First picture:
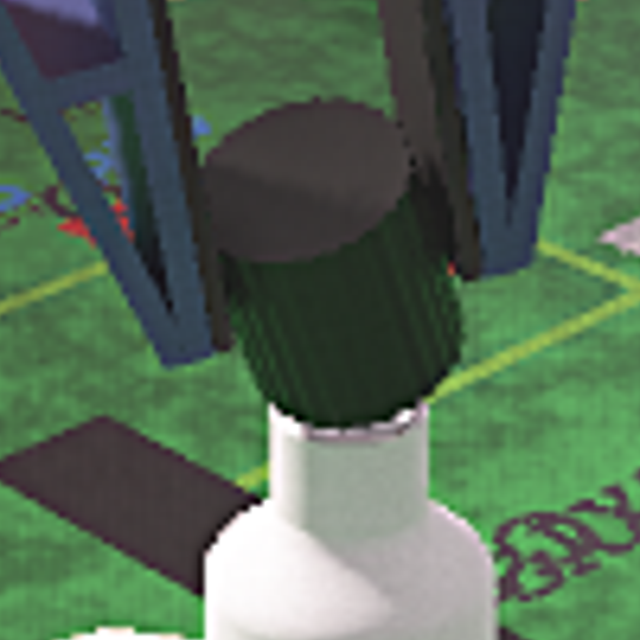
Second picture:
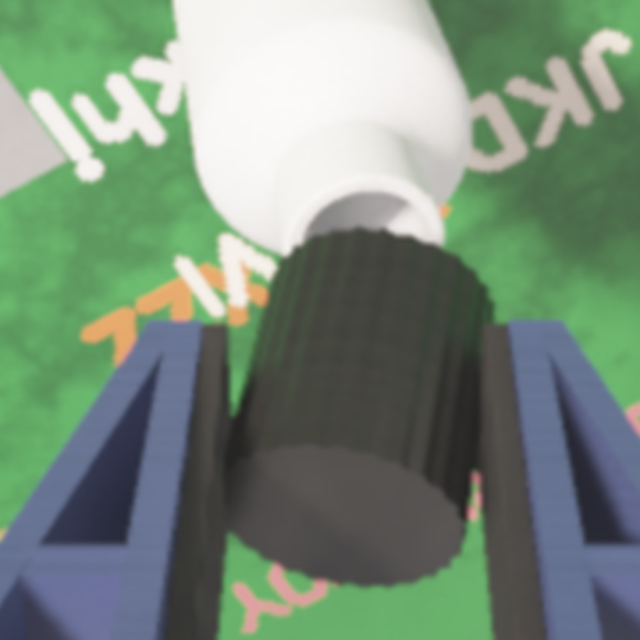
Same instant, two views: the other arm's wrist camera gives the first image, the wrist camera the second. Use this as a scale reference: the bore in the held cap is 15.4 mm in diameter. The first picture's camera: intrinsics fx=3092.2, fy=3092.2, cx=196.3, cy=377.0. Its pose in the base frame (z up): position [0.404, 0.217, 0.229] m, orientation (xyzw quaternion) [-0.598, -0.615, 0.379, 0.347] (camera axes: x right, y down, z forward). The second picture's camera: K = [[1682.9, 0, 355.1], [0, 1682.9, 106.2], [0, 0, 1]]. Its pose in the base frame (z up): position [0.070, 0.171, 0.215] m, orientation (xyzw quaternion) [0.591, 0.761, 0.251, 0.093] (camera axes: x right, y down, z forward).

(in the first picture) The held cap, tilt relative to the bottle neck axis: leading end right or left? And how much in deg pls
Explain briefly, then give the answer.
Leading end at [358, 346]
20 mm back along its center line: [305, 196]
If it were straight, that would be at [357, 148]
The difference has a component of 51.7 px left
At about 11.28 px/mm, that's 51.7 / 11.28 = 4.6 mm
Its tail end leans asin(4.6 / 20) = 13° that way, so its leading end points right
Final answer: Right, 13°
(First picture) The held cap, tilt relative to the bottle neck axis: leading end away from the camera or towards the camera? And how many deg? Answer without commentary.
Away, 20°
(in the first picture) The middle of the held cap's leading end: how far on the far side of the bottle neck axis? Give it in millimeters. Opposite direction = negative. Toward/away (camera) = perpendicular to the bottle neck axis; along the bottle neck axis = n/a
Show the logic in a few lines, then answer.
The first picture: leading end at [358, 346], bottle neck at [349, 404]
The second picture: leading end at [382, 304], bottle neck at [365, 245]
Let g be the gap along the axis, d the offset away from the first picture's camera, and s the offset to the right in the first picture
s ≈ 0.9 mm
In the first picture it looks 5.4 mm out along the axis: 0.88 g + 0.48 d = 5.4
In the second picture it looks 5.4 mm out along the axis: 0.58 g - 0.71 d + 0.4 s = 5.4
Solving: g = 6.9 mm, d = -1.4 mm
Final answer: -1.4
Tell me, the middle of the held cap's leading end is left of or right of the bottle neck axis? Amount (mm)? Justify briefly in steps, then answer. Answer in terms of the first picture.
Leading end at [358, 346], bottle neck at [349, 404]
Gap along the axis ≈ 6.9 mm
Pushed straight on, it lands at [358, 412]
Its miss has a component of 9.2 px right
Scale that way ≈ 10.67 px/mm
Offset = 9.2 / 10.67 = 0.9 mm
Final answer: Right, 0.9 mm
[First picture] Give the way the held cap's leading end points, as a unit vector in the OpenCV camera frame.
[0.27, 0.65, 0.71]
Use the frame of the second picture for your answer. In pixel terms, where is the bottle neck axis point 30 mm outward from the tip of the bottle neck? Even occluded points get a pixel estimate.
[427, 466]
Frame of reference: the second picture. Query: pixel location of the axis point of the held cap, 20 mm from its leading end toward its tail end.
[343, 496]
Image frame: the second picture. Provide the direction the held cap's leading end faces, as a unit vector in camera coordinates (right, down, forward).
[0.17, -0.69, 0.70]
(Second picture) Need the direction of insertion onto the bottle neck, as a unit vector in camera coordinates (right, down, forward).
[-0.15, -0.49, 0.86]
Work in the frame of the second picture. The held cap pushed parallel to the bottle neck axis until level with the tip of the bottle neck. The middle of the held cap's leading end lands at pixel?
[369, 259]
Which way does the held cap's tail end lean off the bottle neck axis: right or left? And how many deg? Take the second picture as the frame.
Left, 21°
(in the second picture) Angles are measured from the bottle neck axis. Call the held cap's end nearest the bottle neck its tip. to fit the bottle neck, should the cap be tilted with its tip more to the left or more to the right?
left
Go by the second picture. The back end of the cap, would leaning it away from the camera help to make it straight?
No
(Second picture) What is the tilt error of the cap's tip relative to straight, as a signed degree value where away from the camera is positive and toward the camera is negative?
-10°
